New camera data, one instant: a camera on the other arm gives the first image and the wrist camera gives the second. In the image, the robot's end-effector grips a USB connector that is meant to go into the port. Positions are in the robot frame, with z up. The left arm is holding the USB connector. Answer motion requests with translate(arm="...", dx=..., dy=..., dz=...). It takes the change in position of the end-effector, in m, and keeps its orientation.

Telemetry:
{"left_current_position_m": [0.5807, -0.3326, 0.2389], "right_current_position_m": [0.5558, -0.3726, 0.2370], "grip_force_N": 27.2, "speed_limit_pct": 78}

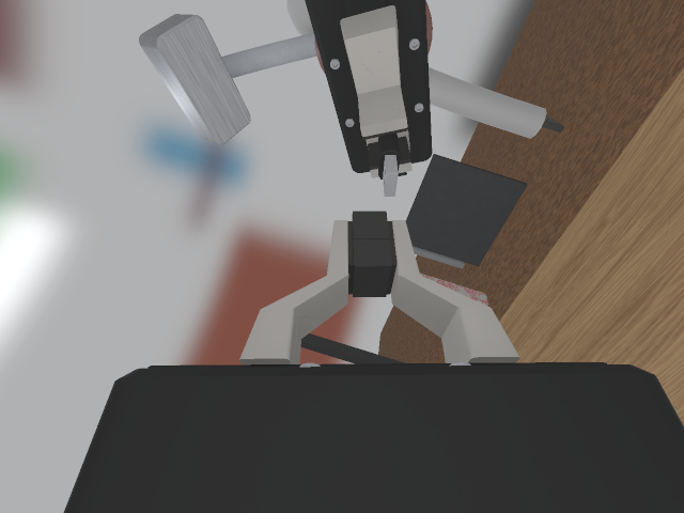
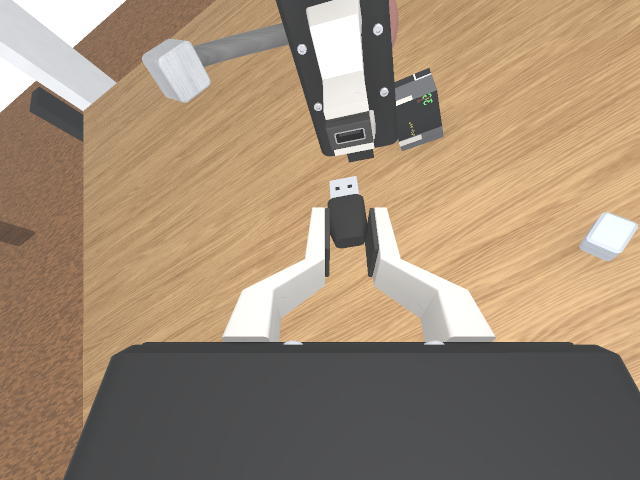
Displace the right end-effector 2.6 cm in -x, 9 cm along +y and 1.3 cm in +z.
translate(arm="right", dx=-0.0260, dy=0.0900, dz=0.0130)
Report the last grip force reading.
27.2 N
